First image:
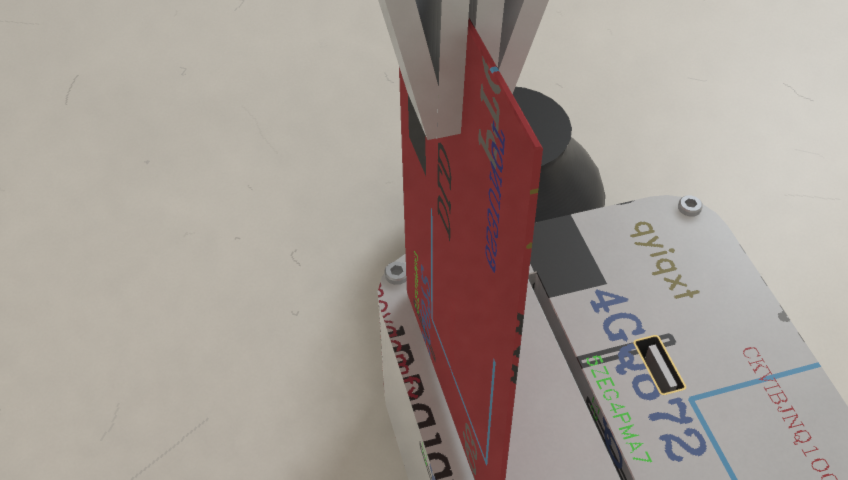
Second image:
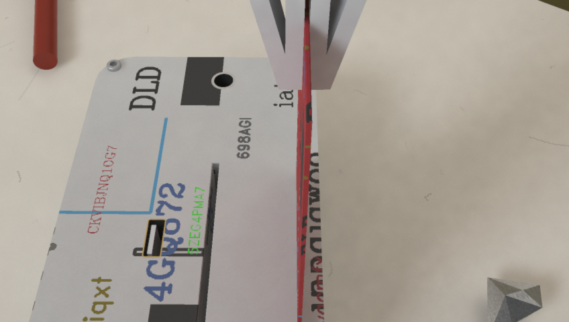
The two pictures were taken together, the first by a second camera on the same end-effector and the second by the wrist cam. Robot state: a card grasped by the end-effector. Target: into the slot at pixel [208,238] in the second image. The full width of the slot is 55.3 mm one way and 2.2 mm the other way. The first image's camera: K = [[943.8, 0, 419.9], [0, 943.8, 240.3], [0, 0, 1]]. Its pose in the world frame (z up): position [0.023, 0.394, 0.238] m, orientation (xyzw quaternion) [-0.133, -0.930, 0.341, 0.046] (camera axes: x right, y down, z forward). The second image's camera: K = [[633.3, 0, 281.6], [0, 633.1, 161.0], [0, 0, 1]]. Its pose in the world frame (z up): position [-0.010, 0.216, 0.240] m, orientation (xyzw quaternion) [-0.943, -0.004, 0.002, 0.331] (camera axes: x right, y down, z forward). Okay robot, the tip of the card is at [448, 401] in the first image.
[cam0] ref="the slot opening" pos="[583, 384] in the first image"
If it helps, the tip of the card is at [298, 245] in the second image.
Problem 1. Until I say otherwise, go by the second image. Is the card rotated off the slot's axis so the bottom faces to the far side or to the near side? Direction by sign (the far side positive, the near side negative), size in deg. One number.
2
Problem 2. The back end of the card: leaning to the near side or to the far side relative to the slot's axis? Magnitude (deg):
near side, 2°
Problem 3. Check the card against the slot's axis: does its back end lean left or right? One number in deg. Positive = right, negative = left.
0
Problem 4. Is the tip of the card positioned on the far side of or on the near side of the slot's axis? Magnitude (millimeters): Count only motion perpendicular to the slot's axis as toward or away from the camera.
near side, 5 mm
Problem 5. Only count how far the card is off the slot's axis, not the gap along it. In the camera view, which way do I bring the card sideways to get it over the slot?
To the left
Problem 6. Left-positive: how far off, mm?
-25 mm
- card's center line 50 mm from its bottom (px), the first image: [452, 213]
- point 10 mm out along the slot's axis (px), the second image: [205, 218]
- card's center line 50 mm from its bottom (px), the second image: [302, 133]
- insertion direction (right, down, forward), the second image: [0.00, 0.63, 0.78]
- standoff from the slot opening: 1 mm
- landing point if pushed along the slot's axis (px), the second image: [298, 247]
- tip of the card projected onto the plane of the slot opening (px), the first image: [448, 404]
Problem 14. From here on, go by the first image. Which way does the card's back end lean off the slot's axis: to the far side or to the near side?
far side
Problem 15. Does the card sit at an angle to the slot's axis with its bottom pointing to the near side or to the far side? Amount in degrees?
near side, 2°
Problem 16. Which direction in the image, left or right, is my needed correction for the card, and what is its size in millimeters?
Right, 24 mm
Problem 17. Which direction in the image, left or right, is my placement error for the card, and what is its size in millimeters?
Left, 24 mm
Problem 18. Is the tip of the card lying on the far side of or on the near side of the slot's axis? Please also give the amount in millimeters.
near side, 9 mm
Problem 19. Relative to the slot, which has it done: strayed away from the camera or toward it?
toward
